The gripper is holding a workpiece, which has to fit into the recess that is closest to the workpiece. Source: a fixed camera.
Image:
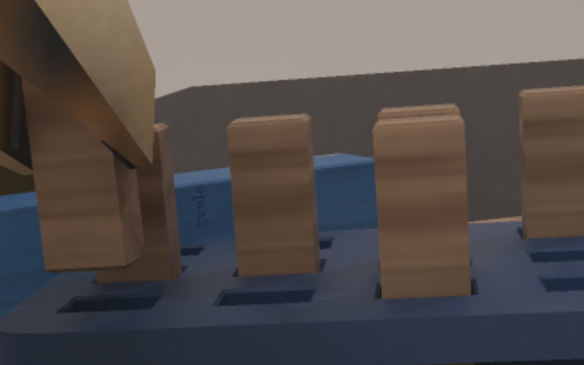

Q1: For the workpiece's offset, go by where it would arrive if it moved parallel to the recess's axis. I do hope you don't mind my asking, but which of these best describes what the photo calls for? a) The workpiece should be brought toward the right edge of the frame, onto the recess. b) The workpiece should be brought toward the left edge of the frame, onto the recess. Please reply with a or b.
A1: a

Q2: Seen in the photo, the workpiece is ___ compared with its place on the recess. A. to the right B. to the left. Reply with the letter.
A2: B

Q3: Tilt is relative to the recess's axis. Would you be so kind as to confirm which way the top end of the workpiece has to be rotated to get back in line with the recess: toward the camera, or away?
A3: Toward

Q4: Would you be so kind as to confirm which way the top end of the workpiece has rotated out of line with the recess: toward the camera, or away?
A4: Away
